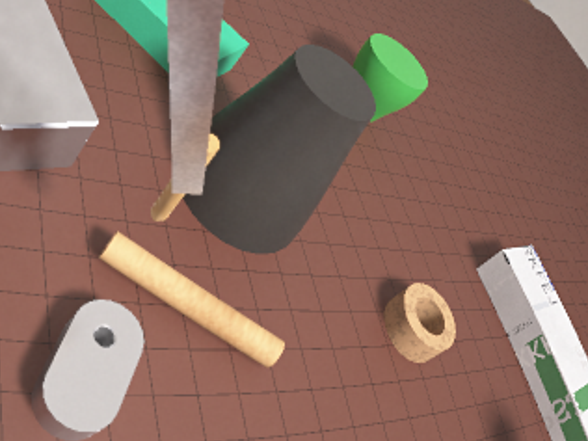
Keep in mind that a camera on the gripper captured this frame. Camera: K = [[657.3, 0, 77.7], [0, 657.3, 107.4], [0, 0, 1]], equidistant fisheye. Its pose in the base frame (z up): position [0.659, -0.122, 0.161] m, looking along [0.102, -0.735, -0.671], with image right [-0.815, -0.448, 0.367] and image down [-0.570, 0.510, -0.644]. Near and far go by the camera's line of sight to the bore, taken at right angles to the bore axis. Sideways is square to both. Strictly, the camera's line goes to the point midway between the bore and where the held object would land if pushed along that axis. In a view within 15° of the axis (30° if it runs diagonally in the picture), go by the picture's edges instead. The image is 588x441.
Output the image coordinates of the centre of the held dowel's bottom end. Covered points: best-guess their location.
(156, 216)

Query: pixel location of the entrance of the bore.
(105, 336)

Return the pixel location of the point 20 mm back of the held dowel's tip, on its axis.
(182, 180)

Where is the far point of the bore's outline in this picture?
(111, 329)

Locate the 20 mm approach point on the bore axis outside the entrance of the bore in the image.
(137, 305)

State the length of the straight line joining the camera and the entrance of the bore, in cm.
18.1 cm

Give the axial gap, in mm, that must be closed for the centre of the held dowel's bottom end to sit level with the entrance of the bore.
31.5 mm

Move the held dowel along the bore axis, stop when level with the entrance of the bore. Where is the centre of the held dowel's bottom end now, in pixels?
(106, 274)

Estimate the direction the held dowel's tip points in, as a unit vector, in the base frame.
[-0.07, -0.24, -0.97]

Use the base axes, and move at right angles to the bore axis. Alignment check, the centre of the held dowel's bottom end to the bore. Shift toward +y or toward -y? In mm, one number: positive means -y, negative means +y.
-17.5

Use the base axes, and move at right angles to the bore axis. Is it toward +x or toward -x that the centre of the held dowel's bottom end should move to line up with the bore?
-x

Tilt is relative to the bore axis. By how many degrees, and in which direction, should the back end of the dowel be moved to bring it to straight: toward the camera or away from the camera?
14°, away from the camera

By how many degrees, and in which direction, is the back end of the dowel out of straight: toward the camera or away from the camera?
14°, toward the camera

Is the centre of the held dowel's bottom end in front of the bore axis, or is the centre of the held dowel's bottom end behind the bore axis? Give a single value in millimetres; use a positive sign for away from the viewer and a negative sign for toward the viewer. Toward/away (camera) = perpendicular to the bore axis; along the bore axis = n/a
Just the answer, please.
15.6

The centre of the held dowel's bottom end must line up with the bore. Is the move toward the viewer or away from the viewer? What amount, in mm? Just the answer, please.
15.6 mm toward

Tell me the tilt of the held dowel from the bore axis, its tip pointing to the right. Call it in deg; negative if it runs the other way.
1
